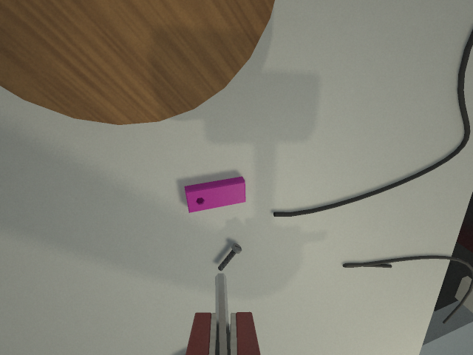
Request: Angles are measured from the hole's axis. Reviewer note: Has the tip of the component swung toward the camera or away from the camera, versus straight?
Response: The tip has swung 6.6° away from the camera.
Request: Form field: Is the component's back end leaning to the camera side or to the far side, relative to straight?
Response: The back end leans 6.6° to the camera side.
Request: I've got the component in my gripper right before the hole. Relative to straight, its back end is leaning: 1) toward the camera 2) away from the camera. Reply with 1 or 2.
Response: 1
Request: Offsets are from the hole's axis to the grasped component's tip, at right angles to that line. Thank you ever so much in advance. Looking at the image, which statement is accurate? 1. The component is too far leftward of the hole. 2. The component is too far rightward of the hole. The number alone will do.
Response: 2
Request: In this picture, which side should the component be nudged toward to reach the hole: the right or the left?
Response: It should be nudged toward the left.
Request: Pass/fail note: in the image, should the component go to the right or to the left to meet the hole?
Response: To the left
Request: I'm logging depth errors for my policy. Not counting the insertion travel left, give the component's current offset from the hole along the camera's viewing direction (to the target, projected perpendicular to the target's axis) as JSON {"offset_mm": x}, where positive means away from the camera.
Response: {"offset_mm": 2.4}
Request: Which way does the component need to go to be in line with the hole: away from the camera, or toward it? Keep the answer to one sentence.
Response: It needs to go toward the camera.
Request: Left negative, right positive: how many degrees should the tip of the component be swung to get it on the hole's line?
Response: -9.3°
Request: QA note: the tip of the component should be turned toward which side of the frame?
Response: Left
